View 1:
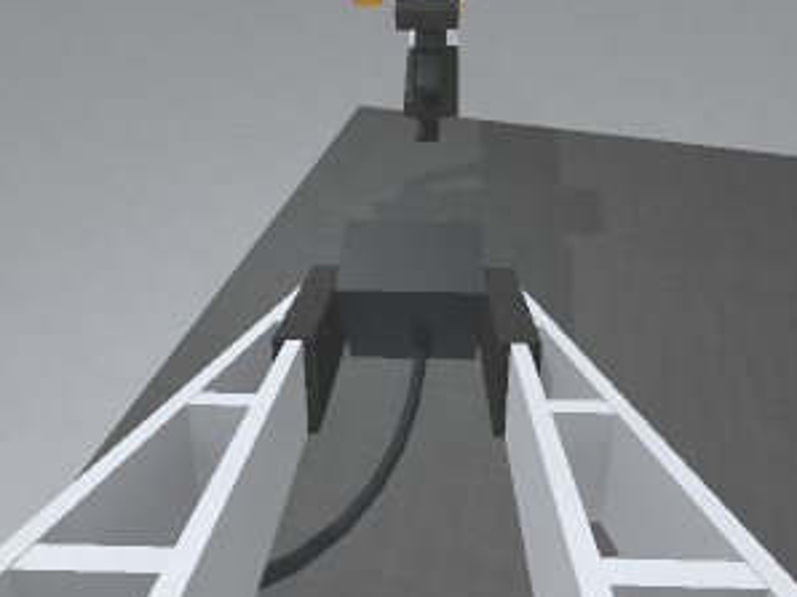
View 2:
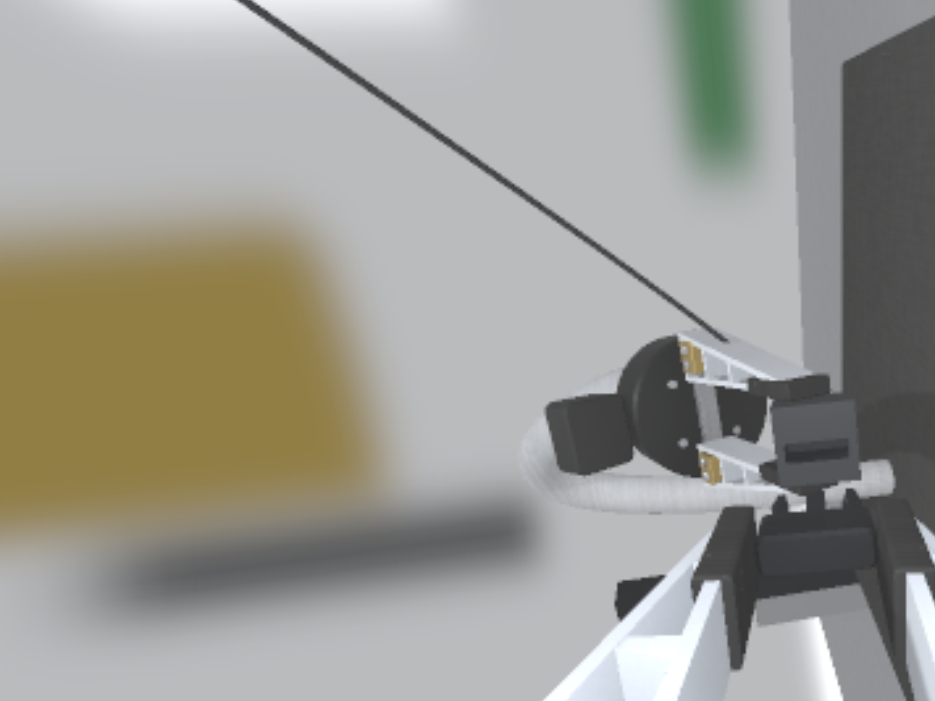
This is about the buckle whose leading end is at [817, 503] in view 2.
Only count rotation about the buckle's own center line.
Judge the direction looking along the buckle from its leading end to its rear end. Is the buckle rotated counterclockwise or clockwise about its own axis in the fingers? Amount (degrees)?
Clockwise, 3 degrees
